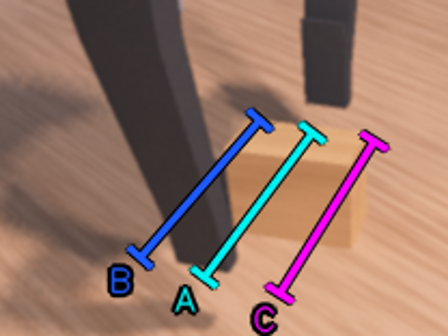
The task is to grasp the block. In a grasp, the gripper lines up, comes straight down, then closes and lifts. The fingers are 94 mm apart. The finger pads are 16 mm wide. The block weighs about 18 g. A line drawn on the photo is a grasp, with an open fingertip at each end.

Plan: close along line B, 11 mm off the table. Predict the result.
The fingers miss it, and close on air.
